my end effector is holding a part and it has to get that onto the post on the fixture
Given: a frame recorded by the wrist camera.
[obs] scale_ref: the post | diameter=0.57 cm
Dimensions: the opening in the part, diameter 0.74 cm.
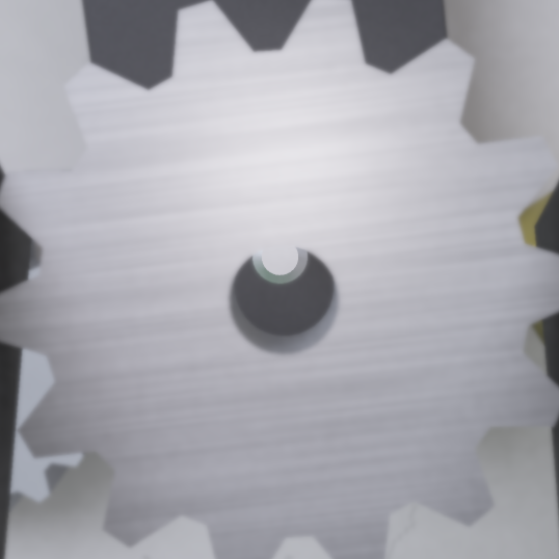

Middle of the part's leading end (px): (284, 286)
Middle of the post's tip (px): (279, 256)
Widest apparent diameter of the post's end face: 37 px
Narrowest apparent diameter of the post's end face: 36 px
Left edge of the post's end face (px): (261, 256)
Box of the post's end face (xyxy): [261, 238, 298, 275]
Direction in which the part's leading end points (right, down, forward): [0.00, -0.10, 0.99]

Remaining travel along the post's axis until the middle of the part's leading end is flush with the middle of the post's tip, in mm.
Unclear when looking along the axis: roughly 26 to 38 mm. A look from the side would help.
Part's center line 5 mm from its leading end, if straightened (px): (284, 295)
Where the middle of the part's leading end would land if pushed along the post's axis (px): (284, 252)

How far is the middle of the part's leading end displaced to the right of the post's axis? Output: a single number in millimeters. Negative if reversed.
0

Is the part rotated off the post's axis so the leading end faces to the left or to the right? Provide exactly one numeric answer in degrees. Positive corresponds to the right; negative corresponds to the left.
0

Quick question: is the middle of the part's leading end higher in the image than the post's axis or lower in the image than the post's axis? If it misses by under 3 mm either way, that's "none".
none
